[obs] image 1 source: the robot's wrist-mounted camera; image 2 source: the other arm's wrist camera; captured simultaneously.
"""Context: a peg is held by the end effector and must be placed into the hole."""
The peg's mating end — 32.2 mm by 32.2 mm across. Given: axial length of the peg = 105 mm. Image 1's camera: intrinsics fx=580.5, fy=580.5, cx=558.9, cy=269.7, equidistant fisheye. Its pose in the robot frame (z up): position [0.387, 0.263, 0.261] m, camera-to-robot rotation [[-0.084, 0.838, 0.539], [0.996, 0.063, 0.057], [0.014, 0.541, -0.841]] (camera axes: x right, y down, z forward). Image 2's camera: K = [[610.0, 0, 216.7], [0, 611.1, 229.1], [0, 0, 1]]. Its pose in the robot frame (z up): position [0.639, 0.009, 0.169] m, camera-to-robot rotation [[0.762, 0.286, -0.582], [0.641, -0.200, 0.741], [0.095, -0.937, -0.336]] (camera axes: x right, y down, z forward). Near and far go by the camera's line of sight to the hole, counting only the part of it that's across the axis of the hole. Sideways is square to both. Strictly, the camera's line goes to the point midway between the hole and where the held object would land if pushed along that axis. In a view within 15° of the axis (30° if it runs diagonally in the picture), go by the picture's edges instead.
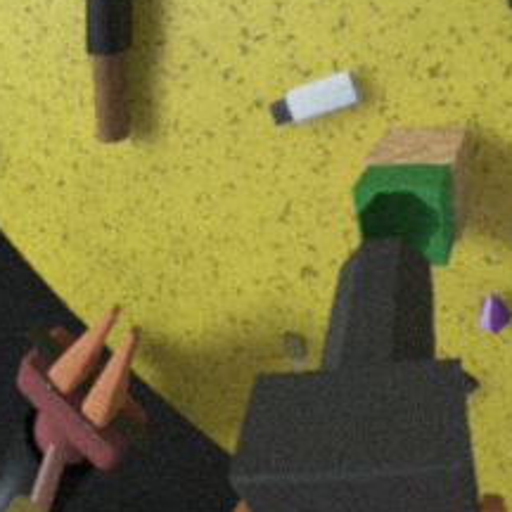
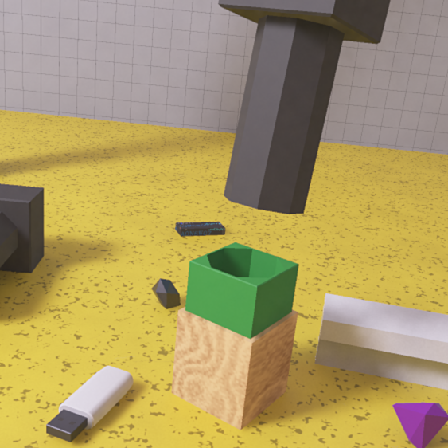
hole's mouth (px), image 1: (399, 229)
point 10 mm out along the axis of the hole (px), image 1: (394, 242)
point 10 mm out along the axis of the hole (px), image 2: (247, 240)
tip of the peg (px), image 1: (387, 278)
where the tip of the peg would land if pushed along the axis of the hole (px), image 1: (403, 239)
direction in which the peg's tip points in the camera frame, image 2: [-0.19, 0.96, 0.19]
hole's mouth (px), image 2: (245, 262)
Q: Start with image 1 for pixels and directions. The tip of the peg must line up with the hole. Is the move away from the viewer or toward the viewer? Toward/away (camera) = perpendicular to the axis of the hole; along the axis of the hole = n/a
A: toward
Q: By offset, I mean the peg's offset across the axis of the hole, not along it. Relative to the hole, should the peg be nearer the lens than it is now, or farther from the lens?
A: Nearer
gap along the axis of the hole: 27.6 mm
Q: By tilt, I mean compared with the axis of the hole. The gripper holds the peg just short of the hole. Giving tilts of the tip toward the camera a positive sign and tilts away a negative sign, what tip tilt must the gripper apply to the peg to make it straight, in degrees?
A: +5°
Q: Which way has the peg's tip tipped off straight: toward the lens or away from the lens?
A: Away from the lens, by 5°.
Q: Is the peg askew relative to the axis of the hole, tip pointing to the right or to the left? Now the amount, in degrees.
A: left, 9°
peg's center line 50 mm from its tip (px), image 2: (288, 84)
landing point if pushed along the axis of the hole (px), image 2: (255, 264)
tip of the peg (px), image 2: (263, 204)
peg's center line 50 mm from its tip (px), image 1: (379, 374)
